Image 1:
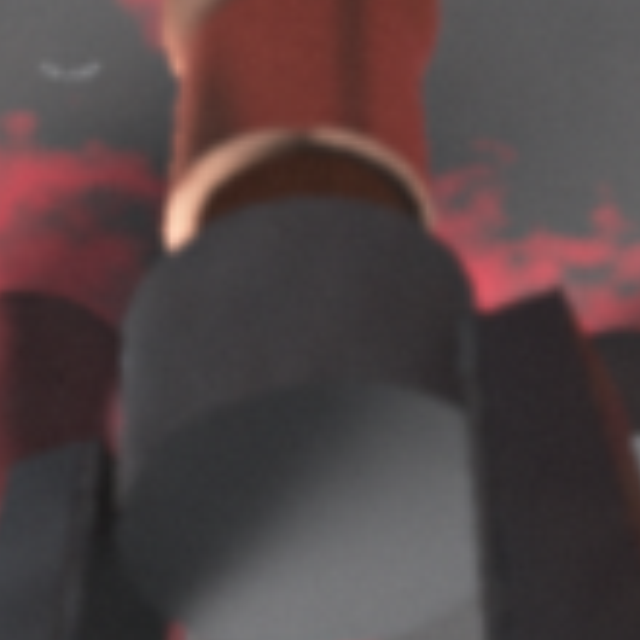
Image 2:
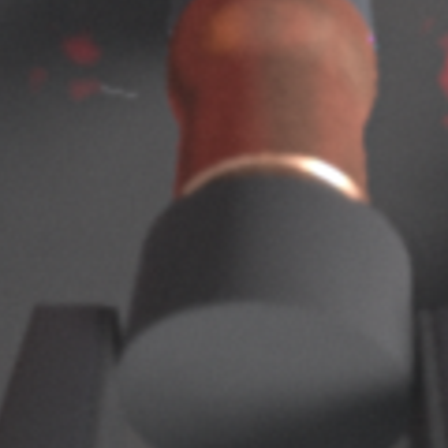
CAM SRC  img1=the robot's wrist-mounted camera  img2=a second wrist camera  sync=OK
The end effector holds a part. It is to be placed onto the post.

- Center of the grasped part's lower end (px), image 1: (303, 328)
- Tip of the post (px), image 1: (300, 234)
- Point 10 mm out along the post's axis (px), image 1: (299, 360)
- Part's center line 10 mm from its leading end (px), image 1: (314, 466)
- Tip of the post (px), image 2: (269, 233)
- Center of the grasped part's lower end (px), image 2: (274, 273)
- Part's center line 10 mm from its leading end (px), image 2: (266, 364)
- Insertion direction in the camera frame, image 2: [0.01, -0.72, 0.69]
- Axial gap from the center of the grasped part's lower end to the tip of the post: 6.3 mm
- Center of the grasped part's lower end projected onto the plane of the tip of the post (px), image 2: (274, 221)
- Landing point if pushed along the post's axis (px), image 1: (304, 251)
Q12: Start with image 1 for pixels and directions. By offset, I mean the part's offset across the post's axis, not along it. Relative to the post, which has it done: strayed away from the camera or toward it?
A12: away
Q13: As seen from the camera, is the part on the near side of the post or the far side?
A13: far
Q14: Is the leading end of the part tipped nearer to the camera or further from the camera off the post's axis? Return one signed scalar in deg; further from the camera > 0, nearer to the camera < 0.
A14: +1
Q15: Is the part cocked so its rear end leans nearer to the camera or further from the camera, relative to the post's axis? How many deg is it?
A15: 1 degree nearer
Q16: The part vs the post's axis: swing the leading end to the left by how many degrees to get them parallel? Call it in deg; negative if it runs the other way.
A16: -4
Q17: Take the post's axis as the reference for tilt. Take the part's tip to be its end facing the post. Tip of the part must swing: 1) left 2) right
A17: 2
